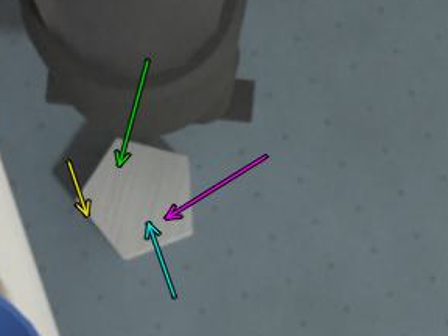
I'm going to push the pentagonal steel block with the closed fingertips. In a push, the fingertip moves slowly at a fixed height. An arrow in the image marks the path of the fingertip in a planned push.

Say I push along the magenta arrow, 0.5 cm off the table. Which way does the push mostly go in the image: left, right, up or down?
left

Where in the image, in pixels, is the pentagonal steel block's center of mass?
(140, 199)

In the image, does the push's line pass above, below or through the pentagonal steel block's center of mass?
Below it

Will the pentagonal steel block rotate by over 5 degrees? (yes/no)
yes
